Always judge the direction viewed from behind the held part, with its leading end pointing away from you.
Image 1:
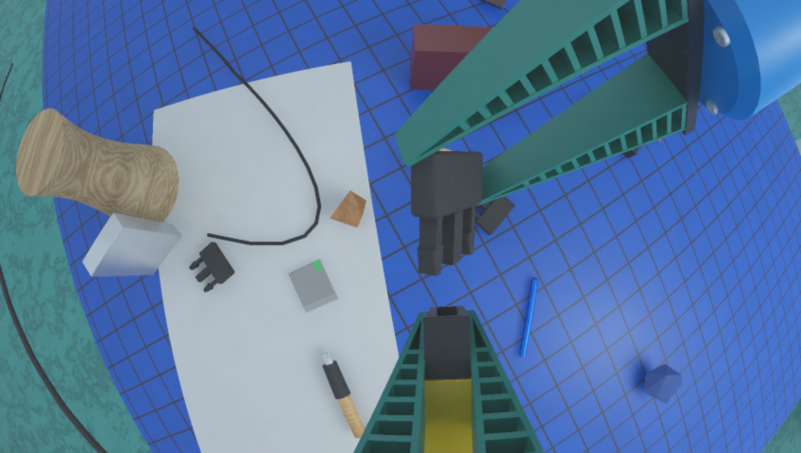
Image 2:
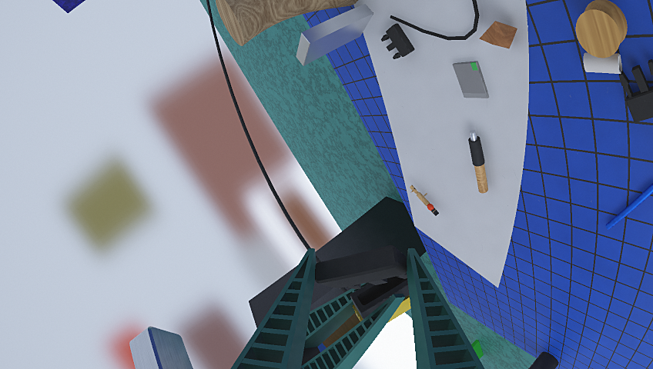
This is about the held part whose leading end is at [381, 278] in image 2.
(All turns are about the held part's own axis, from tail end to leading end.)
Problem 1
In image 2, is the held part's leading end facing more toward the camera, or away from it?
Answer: away
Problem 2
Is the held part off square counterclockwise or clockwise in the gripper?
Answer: counterclockwise
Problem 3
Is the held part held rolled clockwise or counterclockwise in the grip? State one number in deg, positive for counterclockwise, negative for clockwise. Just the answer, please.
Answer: 8
